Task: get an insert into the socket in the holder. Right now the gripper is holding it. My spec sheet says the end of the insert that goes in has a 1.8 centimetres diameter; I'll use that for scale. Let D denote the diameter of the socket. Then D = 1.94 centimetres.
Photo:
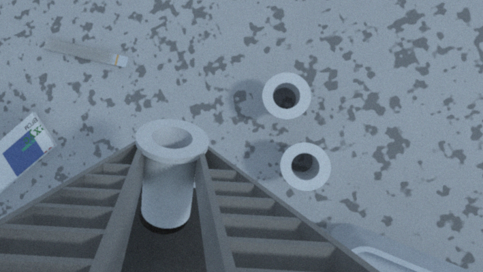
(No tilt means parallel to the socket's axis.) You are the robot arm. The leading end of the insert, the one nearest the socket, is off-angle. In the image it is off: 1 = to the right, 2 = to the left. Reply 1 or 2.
2
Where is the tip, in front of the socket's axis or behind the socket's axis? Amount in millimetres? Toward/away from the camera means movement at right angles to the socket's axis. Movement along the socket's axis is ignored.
In front, 5.2 mm
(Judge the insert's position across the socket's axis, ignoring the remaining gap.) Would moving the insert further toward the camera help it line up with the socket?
No
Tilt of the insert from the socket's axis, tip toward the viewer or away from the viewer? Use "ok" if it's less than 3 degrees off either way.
Toward
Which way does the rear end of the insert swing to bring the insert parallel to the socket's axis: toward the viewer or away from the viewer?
Toward
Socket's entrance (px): (163, 214)
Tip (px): (165, 210)
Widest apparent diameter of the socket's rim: 50 px
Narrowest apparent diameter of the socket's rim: 38 px
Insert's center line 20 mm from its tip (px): (169, 165)
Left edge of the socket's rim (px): (139, 213)
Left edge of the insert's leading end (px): (141, 208)
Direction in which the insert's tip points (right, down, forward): [-0.07, 0.90, 0.44]
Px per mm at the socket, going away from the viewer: 2.0
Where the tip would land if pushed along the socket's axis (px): (165, 225)
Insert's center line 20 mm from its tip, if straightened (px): (167, 168)
